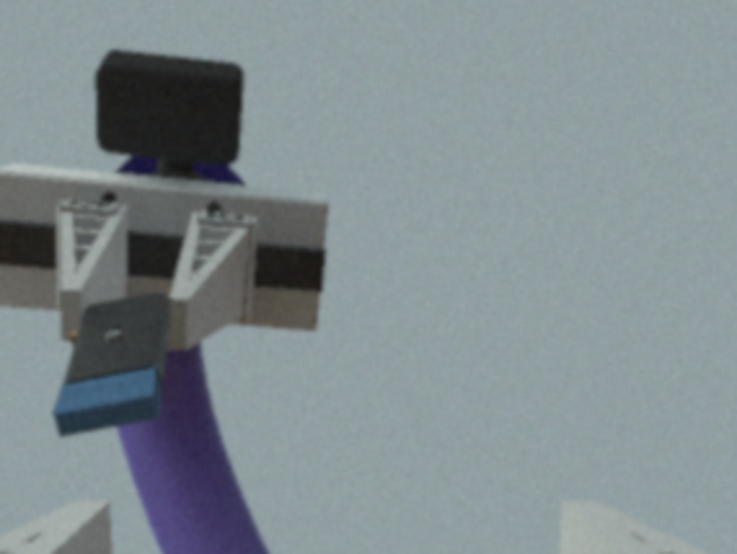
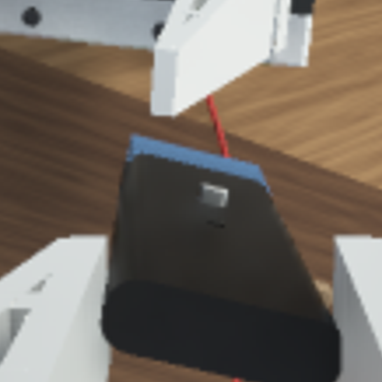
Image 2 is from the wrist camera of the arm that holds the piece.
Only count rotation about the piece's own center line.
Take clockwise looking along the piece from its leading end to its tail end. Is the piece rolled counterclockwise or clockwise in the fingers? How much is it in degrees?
counterclockwise, 15°
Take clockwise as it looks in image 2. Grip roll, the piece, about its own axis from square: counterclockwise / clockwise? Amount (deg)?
clockwise, 15°
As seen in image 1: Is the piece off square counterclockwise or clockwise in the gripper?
counterclockwise
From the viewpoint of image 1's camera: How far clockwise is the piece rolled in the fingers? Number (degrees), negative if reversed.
-15
